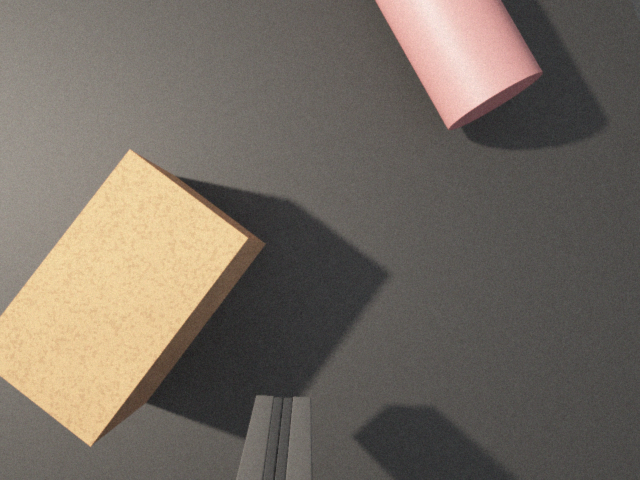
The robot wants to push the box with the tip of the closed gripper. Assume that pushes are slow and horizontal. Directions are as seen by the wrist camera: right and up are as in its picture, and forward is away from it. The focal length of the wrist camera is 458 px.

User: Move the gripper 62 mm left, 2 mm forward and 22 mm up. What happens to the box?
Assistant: It slides, and turns clockwise by about 40° (seen from above).
